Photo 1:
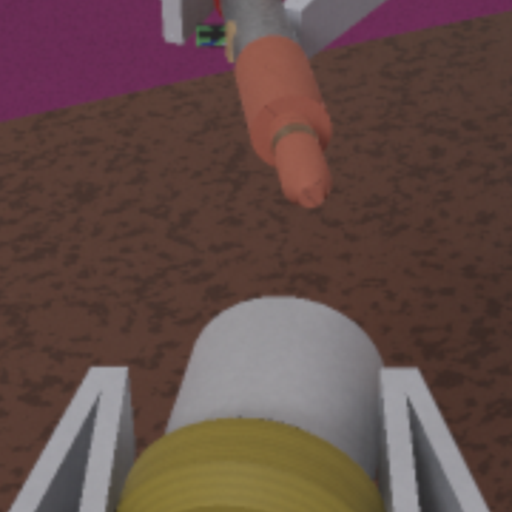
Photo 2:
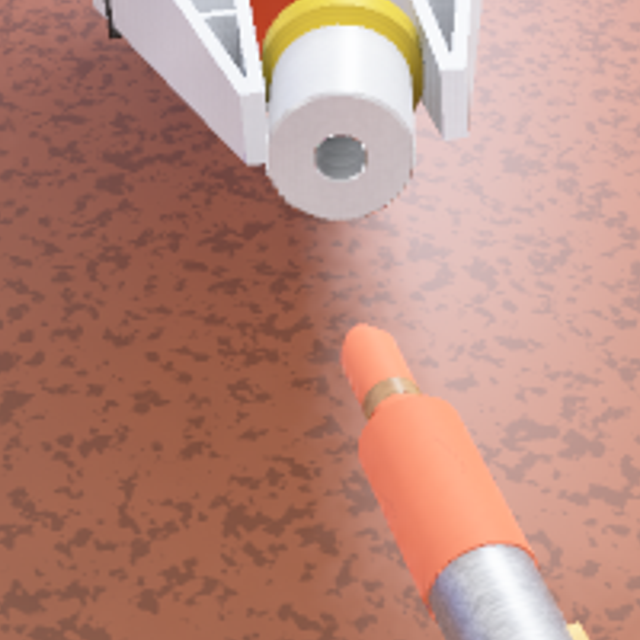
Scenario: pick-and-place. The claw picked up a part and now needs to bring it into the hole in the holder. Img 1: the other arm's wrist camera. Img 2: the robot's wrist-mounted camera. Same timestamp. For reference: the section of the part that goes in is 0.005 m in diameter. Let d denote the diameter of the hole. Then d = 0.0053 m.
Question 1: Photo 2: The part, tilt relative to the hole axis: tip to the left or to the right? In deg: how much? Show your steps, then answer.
Tip at (359, 335)
30 mm back along its center line: (474, 570)
If it were straight, that would be at (367, 587)
The difference has a component of 107.9 px to the right
At about 13.66 px/mm, that's 107.9 / 13.66 = 7.9 mm
Its rear end leans asin(7.9 / 30) = 15° that way, so its tip points to the left
Final answer: 15° left
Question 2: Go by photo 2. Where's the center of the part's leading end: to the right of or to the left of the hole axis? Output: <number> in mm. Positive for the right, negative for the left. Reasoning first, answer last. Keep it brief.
Tip at (359, 335), hole at (340, 159)
Gap along the axis ≈ 30.0 mm
Pushed straight in, it lands at (357, 158)
Its miss has a component of 17.4 px to the right
Scale that way ≈ 9.72 px/mm
Offset = 17.4 / 9.72 = 1.8 mm
Final answer: 1.8
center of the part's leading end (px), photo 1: (311, 196)
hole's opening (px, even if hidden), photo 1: (288, 376)
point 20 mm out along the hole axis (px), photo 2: (339, 270)
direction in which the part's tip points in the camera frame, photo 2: [-0.42, -0.63, 0.66]
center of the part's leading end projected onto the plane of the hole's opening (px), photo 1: (265, 375)
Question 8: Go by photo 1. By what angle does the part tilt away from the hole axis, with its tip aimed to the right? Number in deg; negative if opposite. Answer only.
15
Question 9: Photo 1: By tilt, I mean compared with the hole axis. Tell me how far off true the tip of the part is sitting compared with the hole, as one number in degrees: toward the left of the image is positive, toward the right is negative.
-15°
